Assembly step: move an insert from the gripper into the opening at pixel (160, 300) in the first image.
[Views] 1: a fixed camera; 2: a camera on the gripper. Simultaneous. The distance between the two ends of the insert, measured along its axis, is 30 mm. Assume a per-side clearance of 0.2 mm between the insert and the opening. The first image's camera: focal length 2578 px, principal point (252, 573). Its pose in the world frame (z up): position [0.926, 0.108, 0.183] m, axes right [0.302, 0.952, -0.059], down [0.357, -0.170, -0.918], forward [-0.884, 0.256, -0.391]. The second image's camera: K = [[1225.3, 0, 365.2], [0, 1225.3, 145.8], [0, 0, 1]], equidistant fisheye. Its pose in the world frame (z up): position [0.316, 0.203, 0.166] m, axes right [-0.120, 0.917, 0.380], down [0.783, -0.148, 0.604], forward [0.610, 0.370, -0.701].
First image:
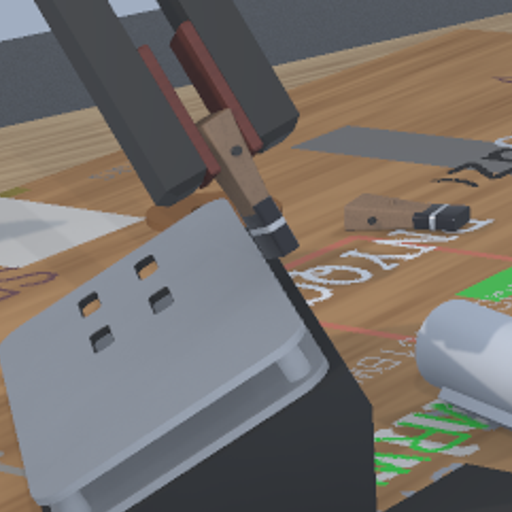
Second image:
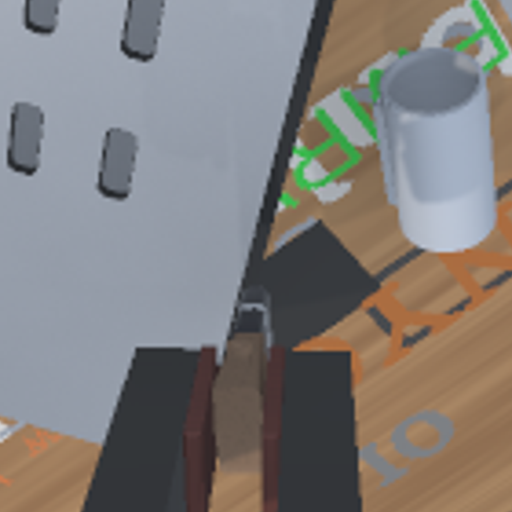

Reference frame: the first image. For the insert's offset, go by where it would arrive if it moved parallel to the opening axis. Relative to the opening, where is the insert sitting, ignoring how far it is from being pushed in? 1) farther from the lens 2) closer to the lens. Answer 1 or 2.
2

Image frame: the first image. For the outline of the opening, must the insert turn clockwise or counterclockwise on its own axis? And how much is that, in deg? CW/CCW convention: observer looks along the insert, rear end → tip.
18° clockwise

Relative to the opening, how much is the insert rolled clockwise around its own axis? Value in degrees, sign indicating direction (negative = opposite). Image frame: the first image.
-18

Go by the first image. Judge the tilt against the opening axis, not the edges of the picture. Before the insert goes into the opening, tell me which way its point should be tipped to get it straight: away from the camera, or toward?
Away

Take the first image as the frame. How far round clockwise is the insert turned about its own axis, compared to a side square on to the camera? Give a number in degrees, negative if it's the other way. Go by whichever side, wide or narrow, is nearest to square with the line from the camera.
-18

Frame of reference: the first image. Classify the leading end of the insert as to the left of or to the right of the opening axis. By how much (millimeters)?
26 mm right

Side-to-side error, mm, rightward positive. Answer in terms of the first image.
26 mm

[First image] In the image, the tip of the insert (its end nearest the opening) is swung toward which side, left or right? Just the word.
left

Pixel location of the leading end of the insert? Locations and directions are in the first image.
(283, 252)

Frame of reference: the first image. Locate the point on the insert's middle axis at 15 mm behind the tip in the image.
(244, 187)

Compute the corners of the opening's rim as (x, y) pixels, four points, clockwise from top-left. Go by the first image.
(148, 297), (166, 285), (174, 302), (155, 315)

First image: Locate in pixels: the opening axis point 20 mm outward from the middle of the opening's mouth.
(107, 221)

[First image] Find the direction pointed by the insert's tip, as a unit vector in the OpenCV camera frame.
[0.51, 0.83, 0.23]

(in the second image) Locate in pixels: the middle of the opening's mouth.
(117, 164)

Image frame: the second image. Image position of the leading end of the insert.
(257, 319)

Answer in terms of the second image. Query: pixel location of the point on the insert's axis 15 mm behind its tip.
(249, 371)

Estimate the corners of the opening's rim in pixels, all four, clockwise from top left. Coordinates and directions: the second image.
(108, 126), (137, 135), (125, 201), (97, 193)

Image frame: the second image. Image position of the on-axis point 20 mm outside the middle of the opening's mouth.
(80, 247)

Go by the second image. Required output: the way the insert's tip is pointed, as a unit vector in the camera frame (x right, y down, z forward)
[0.01, -0.40, 0.92]

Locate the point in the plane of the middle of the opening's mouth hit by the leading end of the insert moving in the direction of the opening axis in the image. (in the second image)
(258, 314)

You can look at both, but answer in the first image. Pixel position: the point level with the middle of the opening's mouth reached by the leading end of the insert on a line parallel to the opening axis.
(286, 257)

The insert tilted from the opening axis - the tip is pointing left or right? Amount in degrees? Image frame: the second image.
1° left

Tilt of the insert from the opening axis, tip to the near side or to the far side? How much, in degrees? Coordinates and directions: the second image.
11° to the far side

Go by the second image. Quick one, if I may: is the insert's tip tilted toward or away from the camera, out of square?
Away
